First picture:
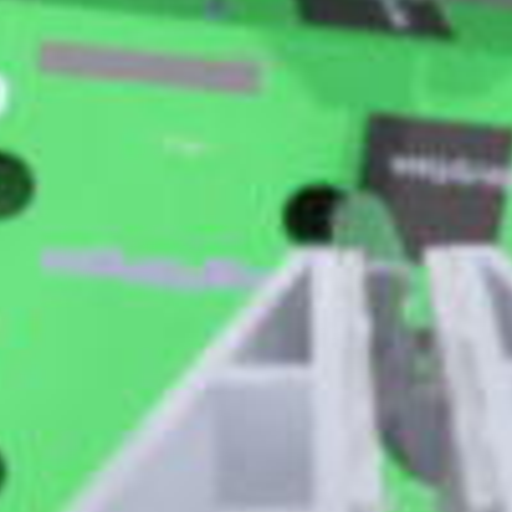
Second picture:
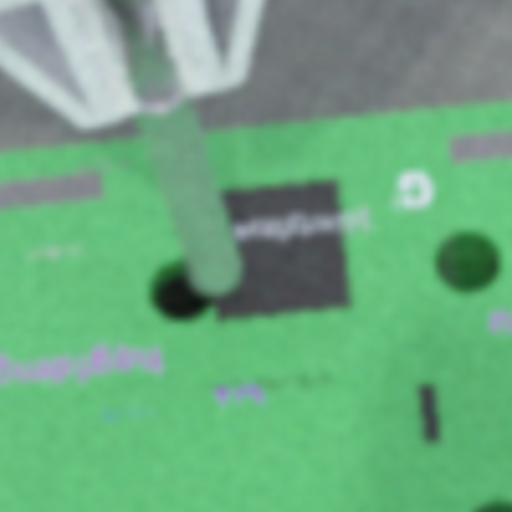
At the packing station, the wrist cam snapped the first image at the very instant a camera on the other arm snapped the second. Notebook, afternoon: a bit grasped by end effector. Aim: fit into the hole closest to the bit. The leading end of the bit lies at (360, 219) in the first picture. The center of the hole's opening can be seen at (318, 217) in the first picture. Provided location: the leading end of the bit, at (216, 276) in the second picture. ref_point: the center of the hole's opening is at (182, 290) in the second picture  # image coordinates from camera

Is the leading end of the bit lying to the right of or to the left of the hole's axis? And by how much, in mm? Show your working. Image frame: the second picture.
Leading end at (216, 276), hole at (182, 290)
Gap along the axis ≈ 1.1 mm
Pushed straight in, it lands at (217, 281)
Its miss has a component of 36.6 px right
Scale that way ≈ 10.46 px/mm
Offset = 36.6 / 10.46 = 3.5 mm
=> Right, 3.5 mm
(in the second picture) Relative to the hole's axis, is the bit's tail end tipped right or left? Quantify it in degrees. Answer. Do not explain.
Left, 3°
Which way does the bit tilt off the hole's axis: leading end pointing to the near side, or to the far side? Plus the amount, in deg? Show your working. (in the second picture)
Leading end at (216, 276)
30 mm back along its center line: (145, 49)
If it were straight, that would be at (175, 100)
The difference has a component of 60.3 px to the far side
At about 11.2 px/mm, that's 60.3 / 11.2 = 5.4 mm
Its tail end leans asin(5.4 / 30) = 10° that way, so its leading end points to the near side
=> Near side, 10°
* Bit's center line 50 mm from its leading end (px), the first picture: (411, 401)
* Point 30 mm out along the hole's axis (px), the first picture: (353, 380)
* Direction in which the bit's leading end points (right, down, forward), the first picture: [-0.04, -0.14, 0.99]
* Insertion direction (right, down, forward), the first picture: [-0.09, -0.32, 0.94]
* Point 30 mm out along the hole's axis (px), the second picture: (135, 118)
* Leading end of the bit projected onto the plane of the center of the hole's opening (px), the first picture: (358, 215)
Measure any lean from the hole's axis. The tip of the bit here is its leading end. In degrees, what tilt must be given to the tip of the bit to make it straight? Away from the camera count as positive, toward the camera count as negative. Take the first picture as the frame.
-11°
